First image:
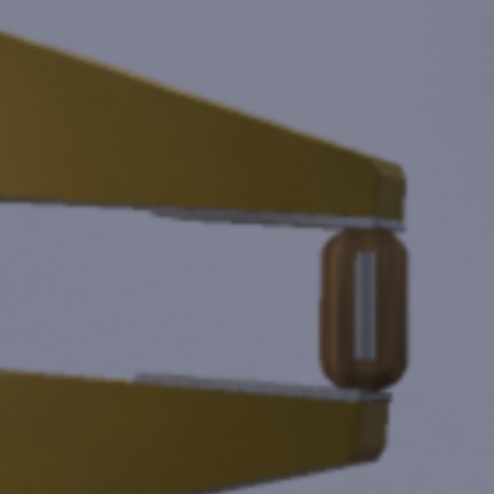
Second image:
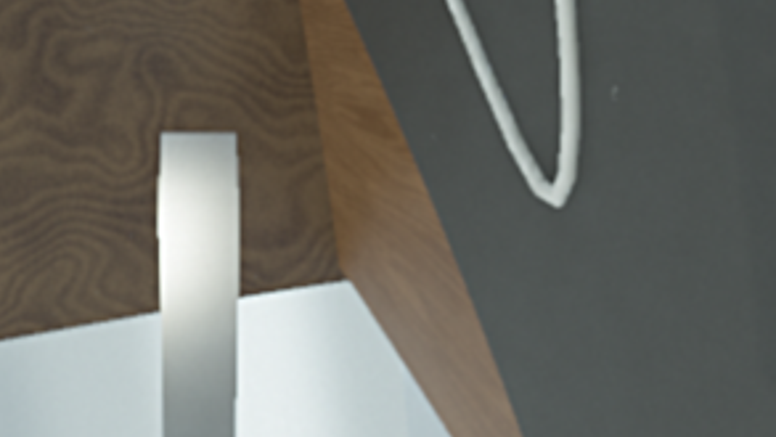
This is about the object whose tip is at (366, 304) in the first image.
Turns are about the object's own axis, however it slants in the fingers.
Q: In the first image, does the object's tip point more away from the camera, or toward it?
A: Toward
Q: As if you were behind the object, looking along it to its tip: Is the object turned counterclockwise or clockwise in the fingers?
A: Clockwise
